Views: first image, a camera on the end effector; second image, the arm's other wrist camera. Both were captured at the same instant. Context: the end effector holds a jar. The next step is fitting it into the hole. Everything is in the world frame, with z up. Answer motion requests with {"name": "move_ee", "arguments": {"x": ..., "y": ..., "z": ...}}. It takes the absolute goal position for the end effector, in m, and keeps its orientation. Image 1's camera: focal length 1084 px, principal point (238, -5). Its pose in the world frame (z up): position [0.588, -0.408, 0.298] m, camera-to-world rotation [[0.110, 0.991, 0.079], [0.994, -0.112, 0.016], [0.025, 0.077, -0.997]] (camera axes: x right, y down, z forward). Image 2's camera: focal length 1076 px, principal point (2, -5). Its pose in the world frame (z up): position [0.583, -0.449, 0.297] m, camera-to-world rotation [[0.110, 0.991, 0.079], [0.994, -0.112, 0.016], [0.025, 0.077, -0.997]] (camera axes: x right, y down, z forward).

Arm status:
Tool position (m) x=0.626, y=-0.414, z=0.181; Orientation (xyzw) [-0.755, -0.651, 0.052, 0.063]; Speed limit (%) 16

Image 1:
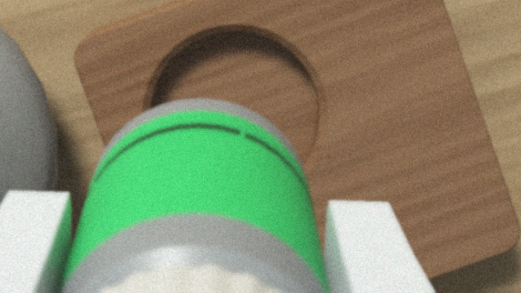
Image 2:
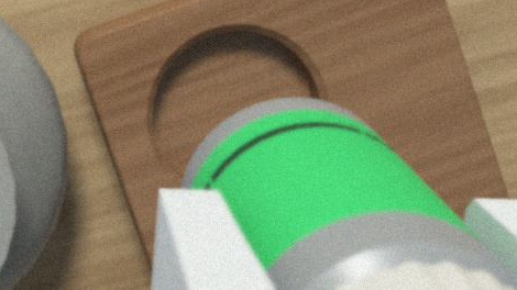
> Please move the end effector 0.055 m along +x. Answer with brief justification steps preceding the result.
Now at x=0.626, y=-0.414, z=0.181
Move by x=0.055, y=0.000, z=0.000
x: 0.626 + 0.055 = 0.681
y: -0.414 + 0.000 = -0.414
z: 0.181 + 0.000 = 0.181
=> {"name": "move_ee", "arguments": {"x": 0.681, "y": -0.414, "z": 0.181}}
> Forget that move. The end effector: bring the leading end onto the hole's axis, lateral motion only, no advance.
{"name": "move_ee", "arguments": {"x": 0.625, "y": -0.408, "z": 0.181}}
